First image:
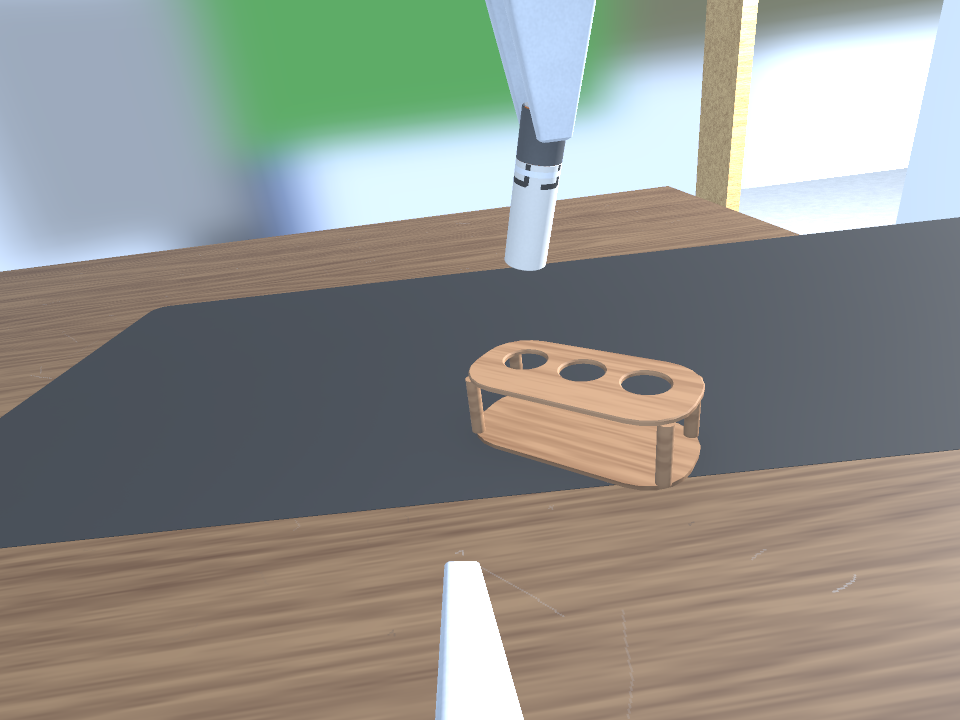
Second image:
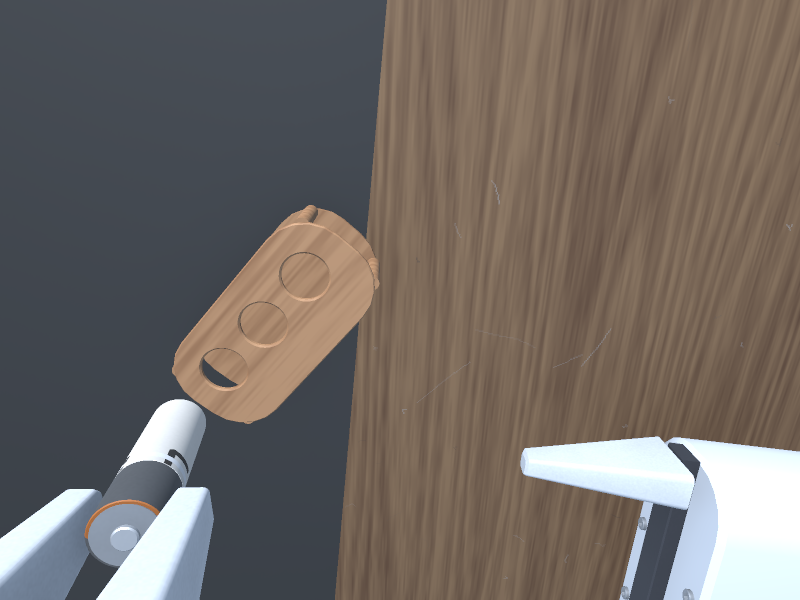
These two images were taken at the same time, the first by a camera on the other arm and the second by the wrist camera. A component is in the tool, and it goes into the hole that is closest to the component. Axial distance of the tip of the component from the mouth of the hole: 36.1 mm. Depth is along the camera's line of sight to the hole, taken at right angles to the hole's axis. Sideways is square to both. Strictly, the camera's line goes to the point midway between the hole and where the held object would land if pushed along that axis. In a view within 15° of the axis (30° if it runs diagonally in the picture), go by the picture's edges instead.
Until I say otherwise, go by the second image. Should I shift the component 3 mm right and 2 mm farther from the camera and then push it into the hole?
Not yet. Swing the component's back end 4° left and 14° farther from the camera, pivoting on its leading end. Then make that move, and push it straight in.
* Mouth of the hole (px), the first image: x=525, y=359
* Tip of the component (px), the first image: x=525, y=262
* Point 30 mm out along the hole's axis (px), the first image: x=519, y=281
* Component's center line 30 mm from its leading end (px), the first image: x=537, y=174
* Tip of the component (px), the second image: x=179, y=422
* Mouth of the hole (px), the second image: x=223, y=369
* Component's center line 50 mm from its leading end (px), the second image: x=126, y=535
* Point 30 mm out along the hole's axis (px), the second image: x=193, y=419
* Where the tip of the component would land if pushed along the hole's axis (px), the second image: x=218, y=362
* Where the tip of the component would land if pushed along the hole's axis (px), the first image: x=532, y=356
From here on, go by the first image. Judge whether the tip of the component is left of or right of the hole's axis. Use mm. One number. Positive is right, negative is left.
3
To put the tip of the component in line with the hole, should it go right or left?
Left
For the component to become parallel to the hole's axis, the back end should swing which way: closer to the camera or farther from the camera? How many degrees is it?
Farther, 9°
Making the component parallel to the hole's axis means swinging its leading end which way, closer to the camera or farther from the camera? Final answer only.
Closer
